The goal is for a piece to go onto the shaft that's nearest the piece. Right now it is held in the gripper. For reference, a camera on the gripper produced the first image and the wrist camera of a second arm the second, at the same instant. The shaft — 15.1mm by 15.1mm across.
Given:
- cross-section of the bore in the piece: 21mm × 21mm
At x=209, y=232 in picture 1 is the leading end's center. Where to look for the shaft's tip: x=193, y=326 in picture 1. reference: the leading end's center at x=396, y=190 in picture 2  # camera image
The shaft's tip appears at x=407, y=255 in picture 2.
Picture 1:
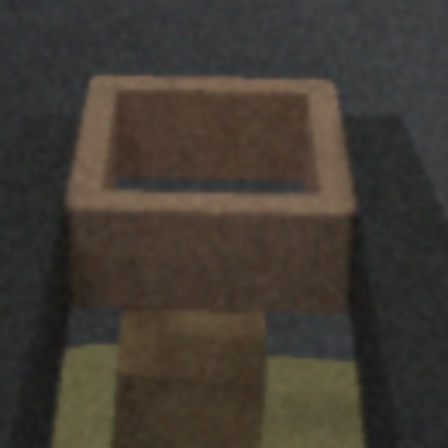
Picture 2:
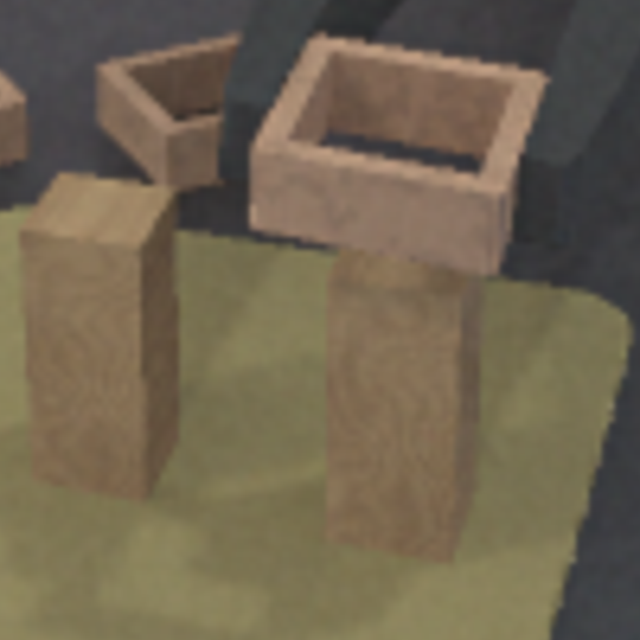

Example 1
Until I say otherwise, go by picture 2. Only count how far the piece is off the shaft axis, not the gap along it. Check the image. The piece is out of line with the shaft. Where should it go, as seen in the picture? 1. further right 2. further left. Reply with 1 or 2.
1
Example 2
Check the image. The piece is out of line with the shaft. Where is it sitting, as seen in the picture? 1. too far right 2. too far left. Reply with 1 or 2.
2
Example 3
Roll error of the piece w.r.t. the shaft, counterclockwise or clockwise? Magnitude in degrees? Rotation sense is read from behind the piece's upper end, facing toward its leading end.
0°
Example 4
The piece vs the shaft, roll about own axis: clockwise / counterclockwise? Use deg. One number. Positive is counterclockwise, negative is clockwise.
0
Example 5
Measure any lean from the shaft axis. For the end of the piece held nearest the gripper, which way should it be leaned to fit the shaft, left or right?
left
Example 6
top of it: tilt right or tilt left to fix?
left
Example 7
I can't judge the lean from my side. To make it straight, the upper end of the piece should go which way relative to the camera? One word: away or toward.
away
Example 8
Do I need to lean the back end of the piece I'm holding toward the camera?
No.
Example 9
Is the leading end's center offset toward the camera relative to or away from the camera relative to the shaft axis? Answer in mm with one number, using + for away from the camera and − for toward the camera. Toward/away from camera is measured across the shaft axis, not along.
-2.3
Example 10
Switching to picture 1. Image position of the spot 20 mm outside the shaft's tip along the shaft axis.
x=207, y=159
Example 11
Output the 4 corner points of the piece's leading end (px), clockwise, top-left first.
x=91, y=162, x=329, y=166, x=352, y=315, x=65, y=310
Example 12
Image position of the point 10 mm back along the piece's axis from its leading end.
x=211, y=144
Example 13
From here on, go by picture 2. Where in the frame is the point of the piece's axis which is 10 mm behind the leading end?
x=402, y=116
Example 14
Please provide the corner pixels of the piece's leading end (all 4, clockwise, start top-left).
x=307, y=111, x=539, y=152, x=495, y=279, x=247, y=230
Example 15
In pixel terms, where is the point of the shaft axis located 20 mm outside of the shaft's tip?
x=411, y=103
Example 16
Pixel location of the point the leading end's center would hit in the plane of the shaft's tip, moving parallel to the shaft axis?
x=394, y=264
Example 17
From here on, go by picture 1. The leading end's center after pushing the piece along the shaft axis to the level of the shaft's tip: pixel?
x=202, y=311
